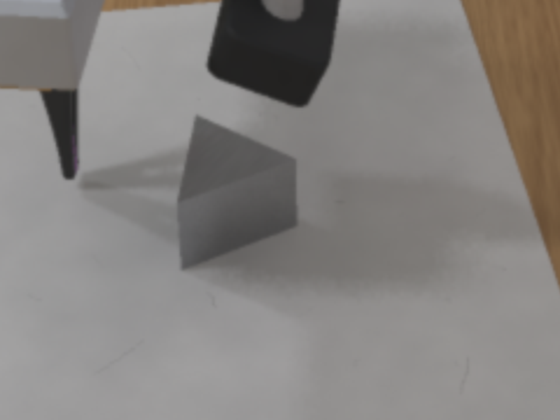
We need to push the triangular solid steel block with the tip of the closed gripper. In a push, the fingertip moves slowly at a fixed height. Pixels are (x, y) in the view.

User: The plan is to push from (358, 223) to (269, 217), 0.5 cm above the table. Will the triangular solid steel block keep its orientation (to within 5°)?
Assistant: Yes
